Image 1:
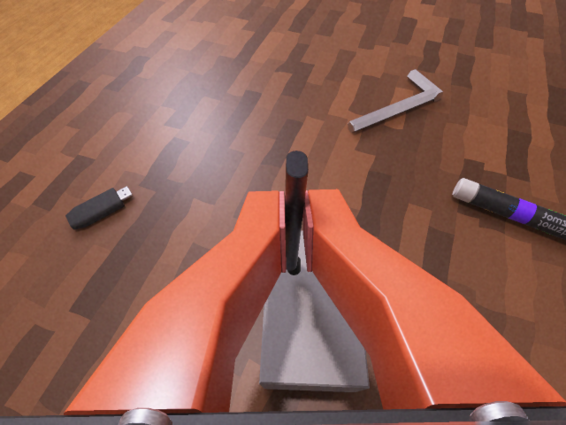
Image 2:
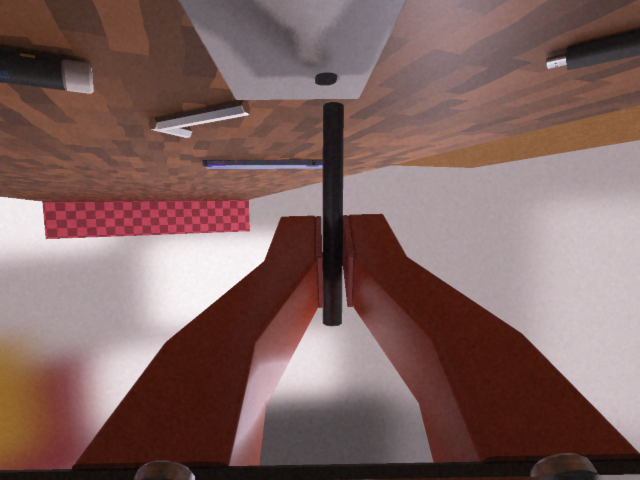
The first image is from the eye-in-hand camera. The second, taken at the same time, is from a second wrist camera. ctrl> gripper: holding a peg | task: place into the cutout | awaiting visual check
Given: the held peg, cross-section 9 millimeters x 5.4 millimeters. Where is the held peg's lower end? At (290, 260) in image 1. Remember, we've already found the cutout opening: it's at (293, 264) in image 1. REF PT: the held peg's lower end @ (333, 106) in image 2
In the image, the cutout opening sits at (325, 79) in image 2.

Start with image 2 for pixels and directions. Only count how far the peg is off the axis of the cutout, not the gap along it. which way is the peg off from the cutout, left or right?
right

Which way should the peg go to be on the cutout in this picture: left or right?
left

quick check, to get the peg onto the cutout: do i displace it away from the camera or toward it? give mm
away from the camera, 1.2 mm

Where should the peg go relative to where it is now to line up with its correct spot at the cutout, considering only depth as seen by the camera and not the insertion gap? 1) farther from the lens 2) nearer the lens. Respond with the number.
1

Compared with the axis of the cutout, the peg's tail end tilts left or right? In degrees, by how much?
1° left

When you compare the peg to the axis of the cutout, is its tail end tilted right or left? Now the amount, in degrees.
1° left
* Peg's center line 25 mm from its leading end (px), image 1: (292, 229)
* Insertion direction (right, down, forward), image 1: [0.02, 0.52, 0.85]
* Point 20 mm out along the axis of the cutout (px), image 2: (327, 156)
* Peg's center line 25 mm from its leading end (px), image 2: (332, 202)
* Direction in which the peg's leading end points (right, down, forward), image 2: [0.00, -1.00, -0.10]
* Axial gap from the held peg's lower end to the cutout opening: 0.0075 m
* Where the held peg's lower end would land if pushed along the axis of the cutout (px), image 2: (332, 77)
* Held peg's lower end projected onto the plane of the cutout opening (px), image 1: (290, 267)
